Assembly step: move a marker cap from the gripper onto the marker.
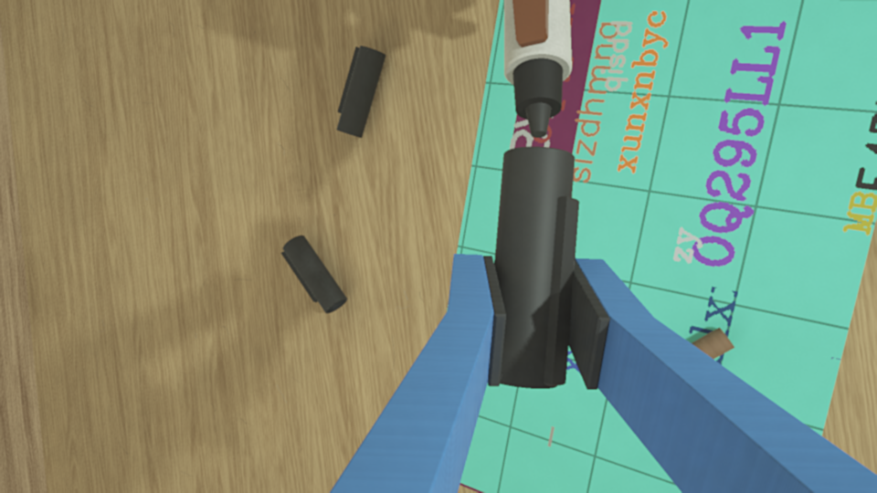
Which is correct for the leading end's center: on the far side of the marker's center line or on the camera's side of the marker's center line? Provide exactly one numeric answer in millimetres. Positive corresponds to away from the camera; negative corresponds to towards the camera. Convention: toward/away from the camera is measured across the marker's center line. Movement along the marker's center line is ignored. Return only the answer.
-14.8
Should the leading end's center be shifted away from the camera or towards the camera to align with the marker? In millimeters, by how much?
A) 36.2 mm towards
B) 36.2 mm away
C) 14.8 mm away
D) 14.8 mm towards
C
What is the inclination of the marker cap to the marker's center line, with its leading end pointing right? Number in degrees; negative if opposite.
+5
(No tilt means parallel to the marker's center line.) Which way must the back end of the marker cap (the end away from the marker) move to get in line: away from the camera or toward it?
Toward it
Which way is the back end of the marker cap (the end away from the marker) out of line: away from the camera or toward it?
Away from the camera
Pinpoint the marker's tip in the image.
(538, 134)
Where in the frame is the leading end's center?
(538, 155)
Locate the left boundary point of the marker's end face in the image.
(531, 134)
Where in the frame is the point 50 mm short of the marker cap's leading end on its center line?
(523, 350)
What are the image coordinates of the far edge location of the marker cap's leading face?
(539, 163)
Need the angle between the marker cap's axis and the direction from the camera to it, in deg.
76°
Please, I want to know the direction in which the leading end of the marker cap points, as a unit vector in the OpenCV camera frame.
[0.09, -0.99, 0.06]
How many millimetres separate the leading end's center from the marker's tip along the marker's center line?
13.4 mm
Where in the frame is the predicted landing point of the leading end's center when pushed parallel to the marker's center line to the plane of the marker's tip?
(538, 108)
